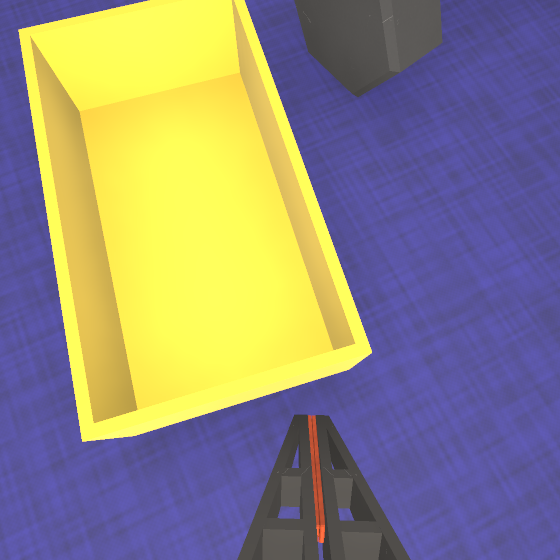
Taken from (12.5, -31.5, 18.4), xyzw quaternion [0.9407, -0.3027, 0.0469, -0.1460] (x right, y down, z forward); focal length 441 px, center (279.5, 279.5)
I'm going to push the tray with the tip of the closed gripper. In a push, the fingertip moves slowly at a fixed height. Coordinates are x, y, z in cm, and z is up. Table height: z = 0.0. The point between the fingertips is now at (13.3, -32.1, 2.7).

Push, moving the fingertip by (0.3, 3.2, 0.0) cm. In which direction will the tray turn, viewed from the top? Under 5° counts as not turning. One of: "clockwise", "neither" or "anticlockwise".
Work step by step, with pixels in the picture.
The push goes from (311, 422) to (264, 340).
In the picture, it goes mostly up.
The center of mass is at (190, 210). Projected to the push's height, it's at (185, 199).
The push's line passes through the center of mass.
Pushing up, through the center of mass, slides it with almost no turn.
Answer: neither

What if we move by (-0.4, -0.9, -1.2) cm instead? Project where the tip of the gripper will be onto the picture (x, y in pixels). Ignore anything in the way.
(314, 450)

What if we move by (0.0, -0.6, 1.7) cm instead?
(326, 438)

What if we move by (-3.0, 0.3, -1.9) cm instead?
(238, 464)
